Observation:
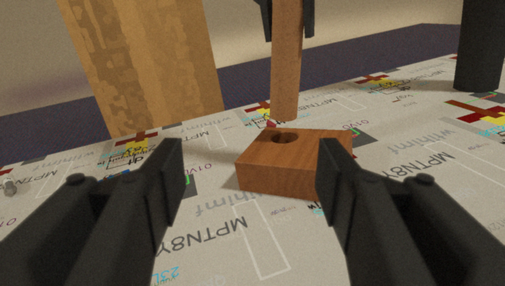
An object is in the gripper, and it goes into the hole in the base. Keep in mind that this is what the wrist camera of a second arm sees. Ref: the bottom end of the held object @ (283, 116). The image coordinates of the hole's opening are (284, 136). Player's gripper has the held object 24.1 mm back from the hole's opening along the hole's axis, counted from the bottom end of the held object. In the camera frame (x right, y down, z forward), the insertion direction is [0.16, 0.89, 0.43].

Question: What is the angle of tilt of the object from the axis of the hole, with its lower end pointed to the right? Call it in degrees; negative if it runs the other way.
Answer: -9
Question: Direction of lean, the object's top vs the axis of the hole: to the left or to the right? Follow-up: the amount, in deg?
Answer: 9 degrees right
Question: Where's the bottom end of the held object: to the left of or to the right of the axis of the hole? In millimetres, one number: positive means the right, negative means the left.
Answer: 1.0
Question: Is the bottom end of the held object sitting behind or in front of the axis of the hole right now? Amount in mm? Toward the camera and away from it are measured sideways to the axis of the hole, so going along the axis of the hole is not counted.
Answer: Hard to tell from this view: somewhere between 7.0 mm in front and 4.0 mm behind. A closer look or another angle would help.
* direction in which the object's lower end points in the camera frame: [0.01, 0.88, 0.47]
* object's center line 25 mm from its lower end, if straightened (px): (280, 93)
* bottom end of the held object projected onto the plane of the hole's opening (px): (285, 136)
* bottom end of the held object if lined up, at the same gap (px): (282, 116)
